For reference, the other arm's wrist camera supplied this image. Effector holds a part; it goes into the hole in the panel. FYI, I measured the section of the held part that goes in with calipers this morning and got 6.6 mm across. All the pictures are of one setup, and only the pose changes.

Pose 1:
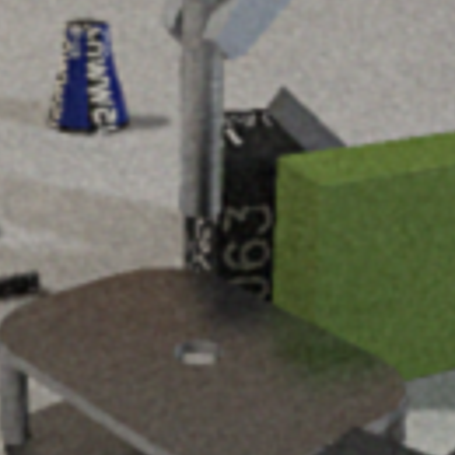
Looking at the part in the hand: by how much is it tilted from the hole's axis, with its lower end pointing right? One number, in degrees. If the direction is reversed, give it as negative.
0
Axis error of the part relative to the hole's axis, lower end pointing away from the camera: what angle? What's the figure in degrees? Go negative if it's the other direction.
0
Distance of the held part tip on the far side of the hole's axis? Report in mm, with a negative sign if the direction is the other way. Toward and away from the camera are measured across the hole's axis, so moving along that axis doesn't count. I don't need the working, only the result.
0.3
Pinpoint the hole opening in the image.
(198, 352)

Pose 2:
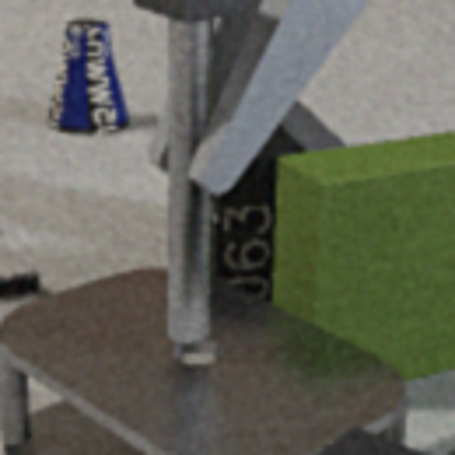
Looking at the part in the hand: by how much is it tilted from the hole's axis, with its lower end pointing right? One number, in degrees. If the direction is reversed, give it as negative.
0
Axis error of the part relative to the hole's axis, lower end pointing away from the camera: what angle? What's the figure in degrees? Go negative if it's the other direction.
0
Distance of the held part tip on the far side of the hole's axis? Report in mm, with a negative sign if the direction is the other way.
-0.8
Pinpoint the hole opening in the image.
(198, 352)
